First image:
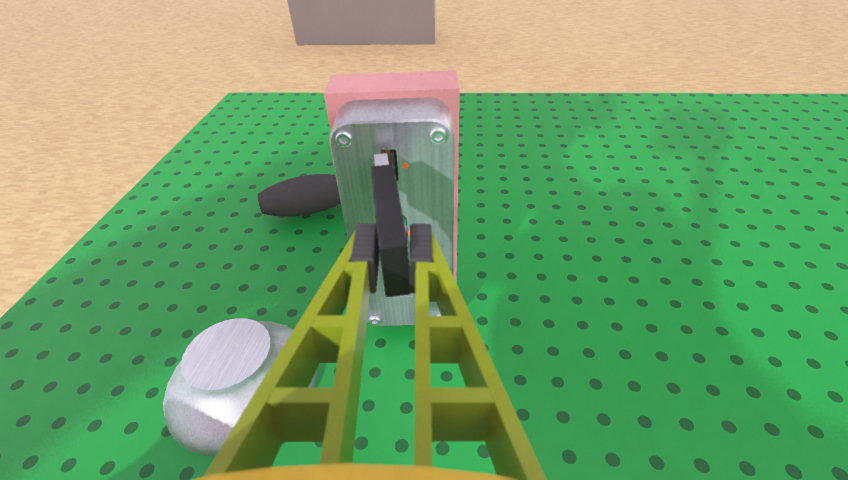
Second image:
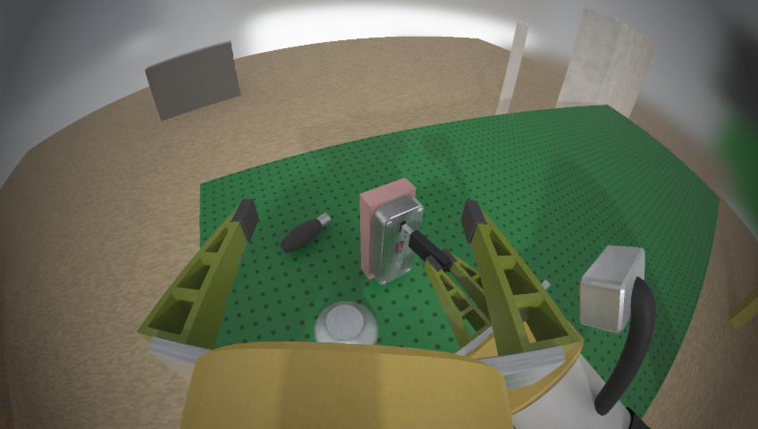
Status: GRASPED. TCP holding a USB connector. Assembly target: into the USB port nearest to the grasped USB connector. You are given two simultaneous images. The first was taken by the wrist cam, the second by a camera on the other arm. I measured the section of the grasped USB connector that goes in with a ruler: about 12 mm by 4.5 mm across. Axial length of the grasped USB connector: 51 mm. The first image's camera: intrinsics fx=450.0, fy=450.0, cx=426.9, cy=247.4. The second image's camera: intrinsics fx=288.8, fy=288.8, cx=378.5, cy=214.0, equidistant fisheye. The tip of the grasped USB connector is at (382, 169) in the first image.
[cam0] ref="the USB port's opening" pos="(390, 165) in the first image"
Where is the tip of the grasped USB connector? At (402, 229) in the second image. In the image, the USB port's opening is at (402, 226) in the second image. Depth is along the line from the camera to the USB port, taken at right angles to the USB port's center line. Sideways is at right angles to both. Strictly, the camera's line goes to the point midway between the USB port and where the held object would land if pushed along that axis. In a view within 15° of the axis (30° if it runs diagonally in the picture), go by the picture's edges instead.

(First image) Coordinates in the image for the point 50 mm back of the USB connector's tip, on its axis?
(395, 270)
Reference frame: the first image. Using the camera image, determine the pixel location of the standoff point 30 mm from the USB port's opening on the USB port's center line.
(385, 217)
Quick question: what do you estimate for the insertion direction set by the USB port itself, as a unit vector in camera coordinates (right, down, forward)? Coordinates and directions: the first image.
[-0.01, -0.66, 0.75]
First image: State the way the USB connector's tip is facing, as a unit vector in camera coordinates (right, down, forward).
[-0.15, -0.66, 0.74]
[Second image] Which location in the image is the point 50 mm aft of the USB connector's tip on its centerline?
(444, 267)
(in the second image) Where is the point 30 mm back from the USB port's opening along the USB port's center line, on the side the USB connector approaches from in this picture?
(423, 249)
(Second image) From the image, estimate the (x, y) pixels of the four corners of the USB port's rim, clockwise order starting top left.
(400, 222), (405, 220), (404, 229), (399, 231)
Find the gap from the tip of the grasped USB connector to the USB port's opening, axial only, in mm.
4.0 mm
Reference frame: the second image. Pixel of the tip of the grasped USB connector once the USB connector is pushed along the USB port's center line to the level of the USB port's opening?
(400, 226)
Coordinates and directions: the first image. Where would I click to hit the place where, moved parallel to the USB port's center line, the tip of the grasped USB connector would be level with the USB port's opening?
(382, 162)
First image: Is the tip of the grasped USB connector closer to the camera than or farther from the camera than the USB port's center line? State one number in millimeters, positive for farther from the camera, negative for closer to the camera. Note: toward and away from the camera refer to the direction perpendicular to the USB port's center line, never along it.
-0.7
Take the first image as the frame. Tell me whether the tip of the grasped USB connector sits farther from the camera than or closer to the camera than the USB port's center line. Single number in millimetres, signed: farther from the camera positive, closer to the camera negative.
-0.7
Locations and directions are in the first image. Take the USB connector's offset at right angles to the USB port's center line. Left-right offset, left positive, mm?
2.7 mm
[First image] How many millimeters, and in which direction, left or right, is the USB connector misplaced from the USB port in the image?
2.7 mm, left
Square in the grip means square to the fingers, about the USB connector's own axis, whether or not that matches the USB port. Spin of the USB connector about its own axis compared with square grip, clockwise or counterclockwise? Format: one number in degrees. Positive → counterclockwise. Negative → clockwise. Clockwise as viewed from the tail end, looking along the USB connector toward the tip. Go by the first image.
2.8
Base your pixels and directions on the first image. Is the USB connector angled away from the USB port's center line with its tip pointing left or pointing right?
Left
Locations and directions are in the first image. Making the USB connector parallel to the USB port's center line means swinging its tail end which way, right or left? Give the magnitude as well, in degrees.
Left, 7.6 deg
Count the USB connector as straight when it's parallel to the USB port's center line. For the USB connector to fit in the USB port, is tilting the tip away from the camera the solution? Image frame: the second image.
Yes
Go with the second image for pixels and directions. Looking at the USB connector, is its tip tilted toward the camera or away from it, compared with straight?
toward
